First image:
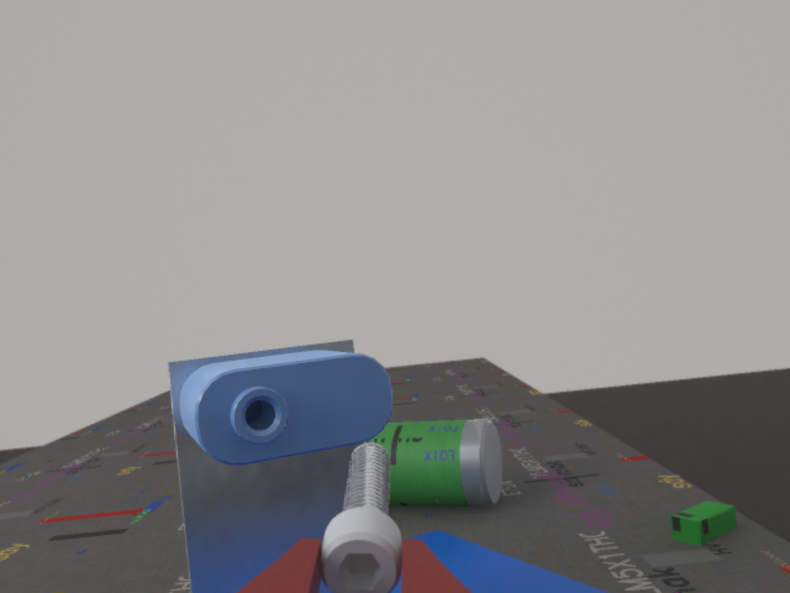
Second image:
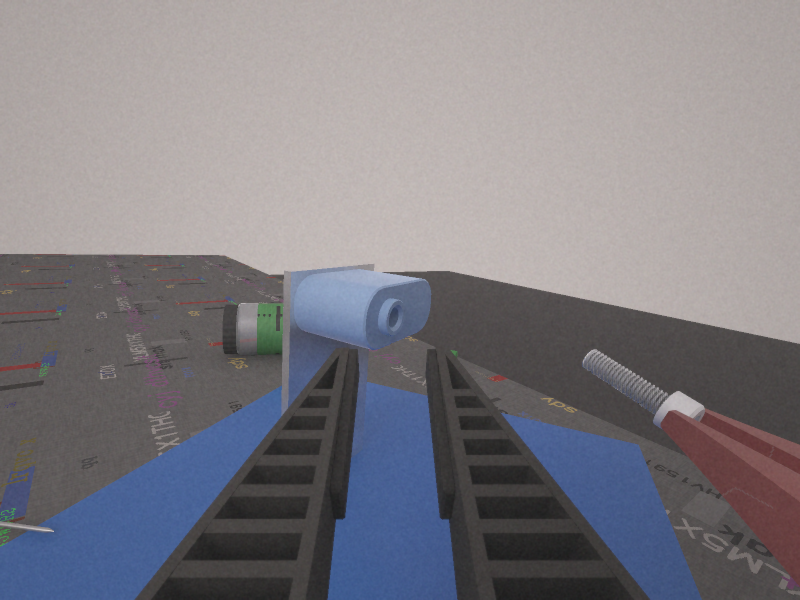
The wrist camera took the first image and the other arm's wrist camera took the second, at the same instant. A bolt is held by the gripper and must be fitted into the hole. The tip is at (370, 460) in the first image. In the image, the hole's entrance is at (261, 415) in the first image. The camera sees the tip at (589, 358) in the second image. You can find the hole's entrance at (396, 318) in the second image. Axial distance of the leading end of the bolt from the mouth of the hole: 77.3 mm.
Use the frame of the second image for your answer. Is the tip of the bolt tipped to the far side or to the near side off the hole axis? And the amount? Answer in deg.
Far side, 21°
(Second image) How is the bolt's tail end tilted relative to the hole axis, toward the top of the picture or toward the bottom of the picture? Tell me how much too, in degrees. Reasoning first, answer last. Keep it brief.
Tip at (589, 358)
20 mm back along its center line: (644, 393)
If it were straight, that would be at (656, 372)
The difference has a component of 22.4 px toward the bottom of the picture
At about 3.1 px/mm, that's 22.4 / 3.1 = 7.2 mm
Its tail end leans asin(7.2 / 20) = 21° that way, so its tip points toward the top of the picture
Final answer: Down, 21°
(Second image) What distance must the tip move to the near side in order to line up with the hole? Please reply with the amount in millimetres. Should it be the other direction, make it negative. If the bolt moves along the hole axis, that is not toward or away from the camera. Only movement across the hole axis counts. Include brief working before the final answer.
The second image: tip at (589, 358), hole at (396, 318)
The first image: tip at (370, 460), hole at (261, 415)
Let g be the gap along the axis, d the offset away from the second image's camera, and s the offset downward in the second image
s ≈ -0.8 mm
In the second image it looks 69.8 mm out along the axis: 0.88 g + 0.48 d = 69.8
In the first image it looks 22.8 mm out along the axis: 0.25 g + 0.91 d + 0.33 s = 22.8
Solving: g = 77.0 mm, d = 4.2 mm
Final answer: 4.2
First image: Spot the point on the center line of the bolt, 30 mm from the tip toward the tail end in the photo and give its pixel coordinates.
(361, 553)
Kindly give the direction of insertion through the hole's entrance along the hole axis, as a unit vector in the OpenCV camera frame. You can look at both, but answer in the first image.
[-0.39, 0.04, 0.92]
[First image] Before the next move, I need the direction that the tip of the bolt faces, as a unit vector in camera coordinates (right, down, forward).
[0.01, -0.26, 0.97]
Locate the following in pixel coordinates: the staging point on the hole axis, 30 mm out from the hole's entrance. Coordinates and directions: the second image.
(459, 332)
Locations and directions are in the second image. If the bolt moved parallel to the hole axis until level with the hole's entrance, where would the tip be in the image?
(400, 317)
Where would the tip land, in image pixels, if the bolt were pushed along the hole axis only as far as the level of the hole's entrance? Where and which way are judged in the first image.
(276, 415)
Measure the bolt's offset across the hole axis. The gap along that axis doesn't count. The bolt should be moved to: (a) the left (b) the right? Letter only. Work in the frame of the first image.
a
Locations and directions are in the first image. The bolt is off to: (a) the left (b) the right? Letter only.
b
